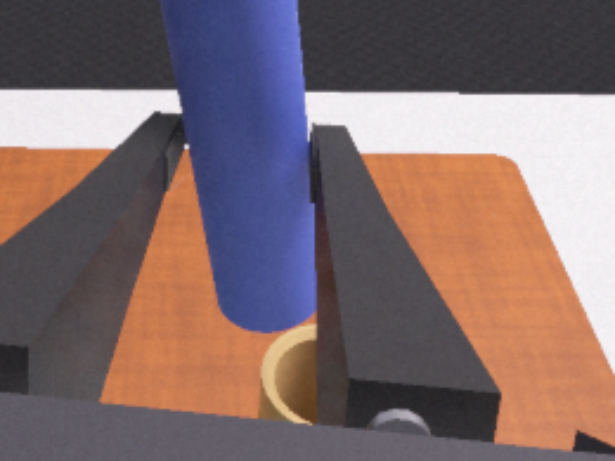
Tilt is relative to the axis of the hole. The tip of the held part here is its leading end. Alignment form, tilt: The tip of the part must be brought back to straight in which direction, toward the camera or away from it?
The tip must be brought back 3° toward the camera.
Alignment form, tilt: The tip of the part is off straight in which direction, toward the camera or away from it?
The tip is off straight by 3° away from the camera.
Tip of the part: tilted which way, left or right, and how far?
9° to the right
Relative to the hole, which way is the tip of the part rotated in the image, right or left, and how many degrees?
Right, 9 degrees
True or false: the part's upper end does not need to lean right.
false
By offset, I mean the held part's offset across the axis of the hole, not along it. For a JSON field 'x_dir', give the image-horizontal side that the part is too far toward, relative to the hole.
left
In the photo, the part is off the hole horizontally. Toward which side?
The left side
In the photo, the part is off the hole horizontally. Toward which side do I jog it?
The right side
